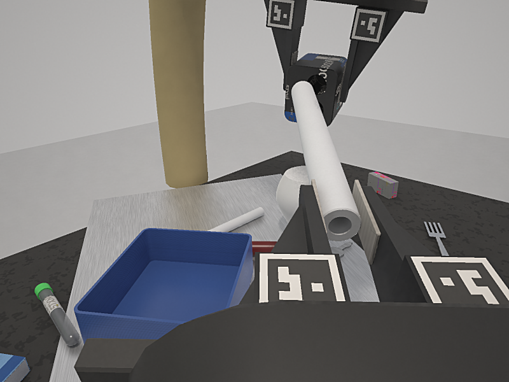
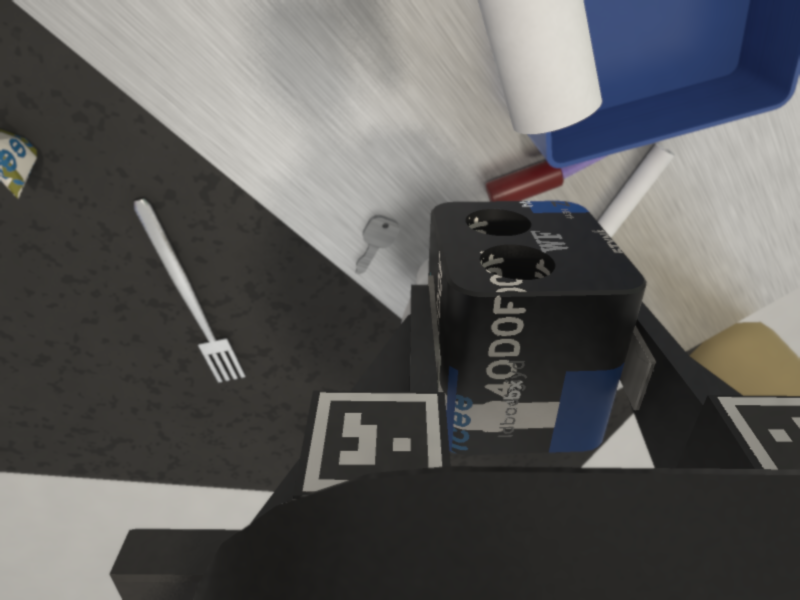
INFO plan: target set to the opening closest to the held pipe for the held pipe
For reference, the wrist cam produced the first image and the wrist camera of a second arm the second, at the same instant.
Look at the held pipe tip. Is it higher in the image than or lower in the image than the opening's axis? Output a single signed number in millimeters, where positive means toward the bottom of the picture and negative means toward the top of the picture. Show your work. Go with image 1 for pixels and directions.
Tip at (302, 92), opening at (316, 84)
Gap along the axis ≈ 24.8 mm
Pushed straight in, it lands at (314, 80)
Its miss has a component of 4.5 px toward the top of the picture
Scale that way ≈ 1.65 px/mm
Offset = 4.5 / 1.65 = 2.7 mm
So: -2.7

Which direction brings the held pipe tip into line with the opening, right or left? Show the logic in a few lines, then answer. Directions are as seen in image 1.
Tip at (302, 92), opening at (316, 84)
Gap along the axis ≈ 24.8 mm
Pushed straight in, it lands at (314, 80)
Its miss has a component of 2.9 px left
Scale that way ≈ 1.6 px/mm
Offset = 2.9 / 1.6 = 1.8 mm
So: right

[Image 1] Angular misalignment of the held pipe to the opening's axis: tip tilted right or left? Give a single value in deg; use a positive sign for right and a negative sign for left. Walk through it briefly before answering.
Tip at (302, 92)
50 mm back along its center line: (312, 128)
If it were straight, that would be at (270, 124)
The difference has a component of 40.4 px right
At about 2.17 px/mm, that's 40.4 / 2.17 = 18.6 mm
Its tail end leans asin(18.6 / 50) = 22° that way, so its tip points left
So: -22
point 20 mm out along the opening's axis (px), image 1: (307, 94)
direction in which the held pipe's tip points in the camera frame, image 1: [0.01, -0.55, 0.83]
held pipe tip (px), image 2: (555, 113)
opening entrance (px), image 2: (517, 261)
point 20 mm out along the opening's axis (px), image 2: (533, 142)
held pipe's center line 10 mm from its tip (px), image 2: (539, 40)
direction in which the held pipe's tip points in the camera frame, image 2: [0.36, 0.78, 0.52]
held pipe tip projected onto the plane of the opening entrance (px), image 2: (532, 268)
